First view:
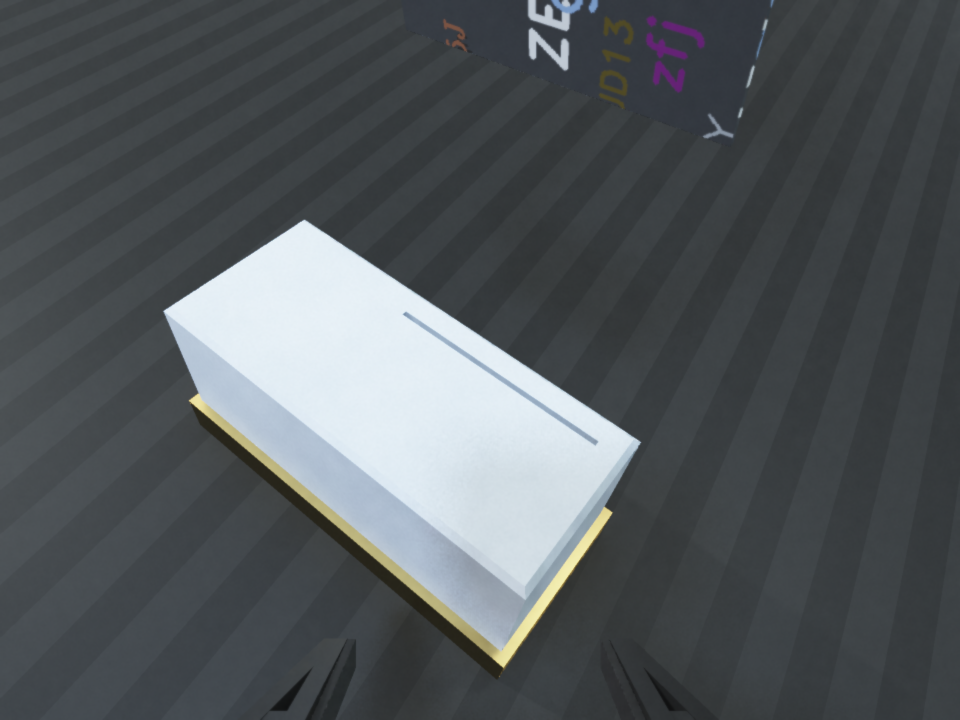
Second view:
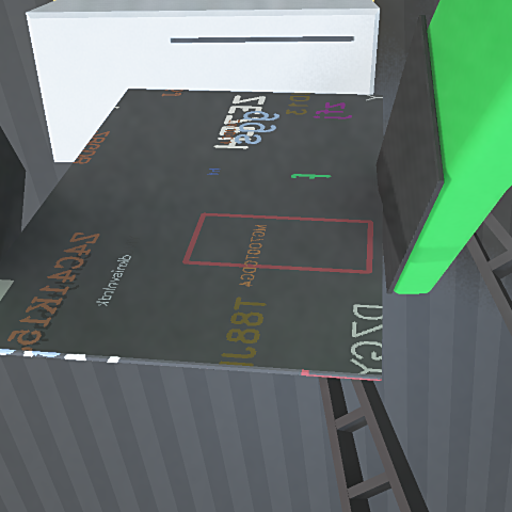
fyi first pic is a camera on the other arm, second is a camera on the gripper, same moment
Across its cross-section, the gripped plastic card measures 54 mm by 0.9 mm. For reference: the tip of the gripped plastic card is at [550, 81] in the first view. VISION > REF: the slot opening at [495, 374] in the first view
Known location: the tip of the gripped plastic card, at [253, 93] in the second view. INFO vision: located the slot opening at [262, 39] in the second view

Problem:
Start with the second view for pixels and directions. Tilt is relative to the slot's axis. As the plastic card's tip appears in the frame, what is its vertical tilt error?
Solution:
Tip tilted up
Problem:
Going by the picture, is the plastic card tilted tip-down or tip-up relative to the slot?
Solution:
tip-up
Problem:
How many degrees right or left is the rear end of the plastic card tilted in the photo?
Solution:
6° left.
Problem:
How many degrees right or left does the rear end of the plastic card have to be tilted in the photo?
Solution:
6° right.
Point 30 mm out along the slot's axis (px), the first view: [512, 281]
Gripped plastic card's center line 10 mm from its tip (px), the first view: [551, 10]
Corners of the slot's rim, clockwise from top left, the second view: [173, 37], [351, 36], [351, 41], [173, 43]
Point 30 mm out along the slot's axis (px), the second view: [259, 58]
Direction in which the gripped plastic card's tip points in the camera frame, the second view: [0.13, -0.68, 0.72]
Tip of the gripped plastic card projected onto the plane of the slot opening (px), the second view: [262, 39]
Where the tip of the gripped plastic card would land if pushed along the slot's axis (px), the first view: [494, 374]
